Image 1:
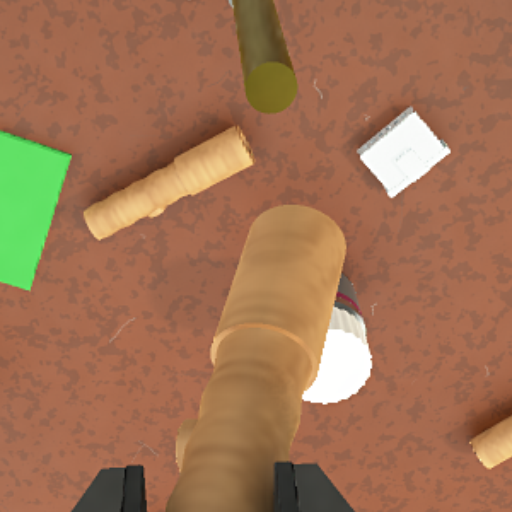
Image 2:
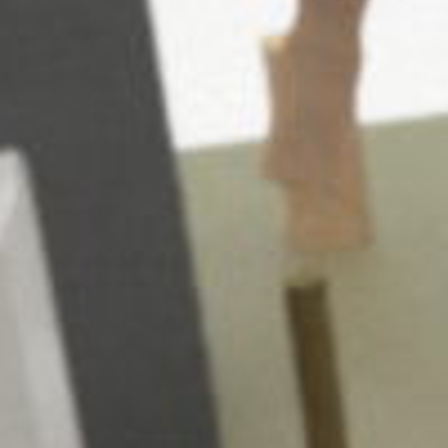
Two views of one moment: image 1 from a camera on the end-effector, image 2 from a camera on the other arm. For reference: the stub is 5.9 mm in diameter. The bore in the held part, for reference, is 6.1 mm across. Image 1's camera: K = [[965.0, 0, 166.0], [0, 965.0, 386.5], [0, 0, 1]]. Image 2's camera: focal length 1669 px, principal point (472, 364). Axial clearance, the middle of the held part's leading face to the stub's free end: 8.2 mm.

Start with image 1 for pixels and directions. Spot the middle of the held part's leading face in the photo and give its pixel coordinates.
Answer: (297, 242)
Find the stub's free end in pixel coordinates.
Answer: (271, 88)
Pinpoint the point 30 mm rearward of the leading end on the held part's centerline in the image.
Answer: (240, 445)
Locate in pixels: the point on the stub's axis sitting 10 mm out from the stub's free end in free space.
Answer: (277, 119)
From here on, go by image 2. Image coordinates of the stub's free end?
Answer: (304, 278)
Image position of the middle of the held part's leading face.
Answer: (299, 183)
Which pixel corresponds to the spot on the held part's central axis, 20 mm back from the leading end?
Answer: (326, 34)
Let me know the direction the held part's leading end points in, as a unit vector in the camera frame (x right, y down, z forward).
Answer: [-0.19, 0.97, 0.17]
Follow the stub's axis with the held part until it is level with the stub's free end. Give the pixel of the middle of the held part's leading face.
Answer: (307, 241)
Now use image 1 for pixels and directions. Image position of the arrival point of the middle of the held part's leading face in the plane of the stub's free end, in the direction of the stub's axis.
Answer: (291, 212)
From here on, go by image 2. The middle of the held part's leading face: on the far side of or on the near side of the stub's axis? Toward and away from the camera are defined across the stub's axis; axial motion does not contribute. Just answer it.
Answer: Far side
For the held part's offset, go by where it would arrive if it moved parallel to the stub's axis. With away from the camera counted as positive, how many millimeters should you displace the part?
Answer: -15.4 mm
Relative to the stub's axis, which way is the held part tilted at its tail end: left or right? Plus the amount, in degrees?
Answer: Right, 18°
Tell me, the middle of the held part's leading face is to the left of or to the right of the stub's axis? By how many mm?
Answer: Right, 1.1 mm
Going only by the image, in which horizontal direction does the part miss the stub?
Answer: Rightward
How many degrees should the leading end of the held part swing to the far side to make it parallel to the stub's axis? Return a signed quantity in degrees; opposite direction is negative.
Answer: 10
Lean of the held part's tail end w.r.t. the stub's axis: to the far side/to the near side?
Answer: Far side
